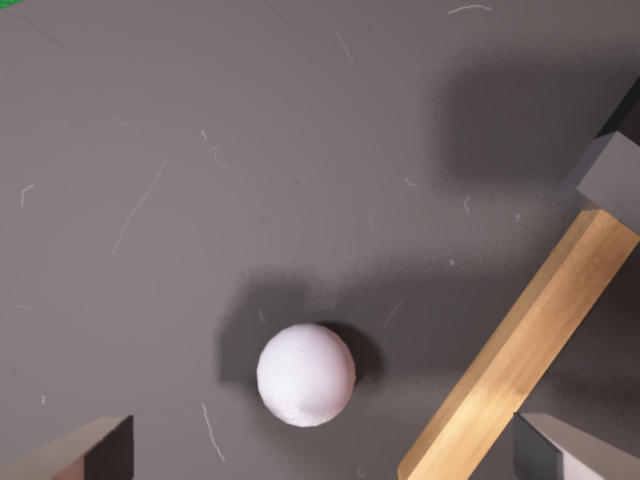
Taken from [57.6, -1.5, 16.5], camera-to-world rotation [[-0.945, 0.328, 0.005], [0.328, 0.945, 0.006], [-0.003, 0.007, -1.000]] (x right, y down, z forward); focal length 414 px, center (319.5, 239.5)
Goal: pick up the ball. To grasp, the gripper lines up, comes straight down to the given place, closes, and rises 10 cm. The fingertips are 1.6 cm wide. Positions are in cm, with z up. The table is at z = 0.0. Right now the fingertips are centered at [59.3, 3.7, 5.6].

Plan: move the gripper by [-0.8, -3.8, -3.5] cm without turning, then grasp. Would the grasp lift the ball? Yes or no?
No
